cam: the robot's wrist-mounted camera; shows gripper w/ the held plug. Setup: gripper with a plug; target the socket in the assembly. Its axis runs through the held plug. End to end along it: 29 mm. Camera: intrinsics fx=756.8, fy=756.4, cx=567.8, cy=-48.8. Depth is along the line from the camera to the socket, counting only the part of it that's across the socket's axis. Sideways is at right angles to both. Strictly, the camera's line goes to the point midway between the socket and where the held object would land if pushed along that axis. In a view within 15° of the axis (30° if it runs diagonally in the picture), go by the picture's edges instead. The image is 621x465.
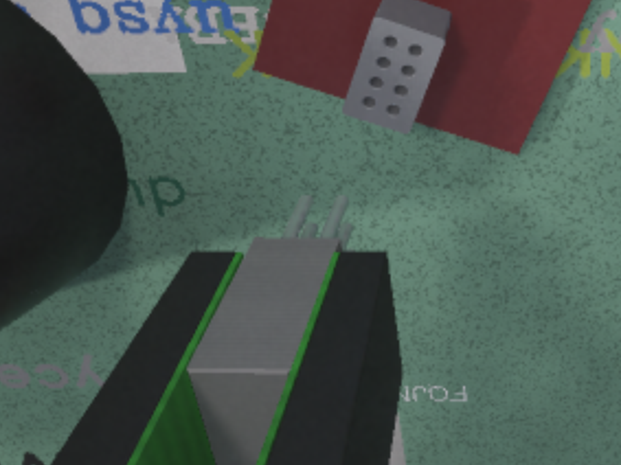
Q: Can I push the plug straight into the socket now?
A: No. Twist the plug 22 degrees clockwise, as seen from its back end. Then slide it straight in.
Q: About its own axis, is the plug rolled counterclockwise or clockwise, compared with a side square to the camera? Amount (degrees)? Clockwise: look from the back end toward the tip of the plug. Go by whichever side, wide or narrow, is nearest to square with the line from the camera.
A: 23 degrees counterclockwise
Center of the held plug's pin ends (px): (331, 240)
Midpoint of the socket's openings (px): (392, 77)
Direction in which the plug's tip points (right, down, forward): [0.01, -0.41, 0.91]
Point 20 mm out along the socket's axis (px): (367, 142)
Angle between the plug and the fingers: 1 degree
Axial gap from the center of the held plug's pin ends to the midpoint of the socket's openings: 42.4 mm
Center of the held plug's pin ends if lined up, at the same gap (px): (331, 240)
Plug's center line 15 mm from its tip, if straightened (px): (298, 329)
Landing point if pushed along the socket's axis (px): (392, 77)
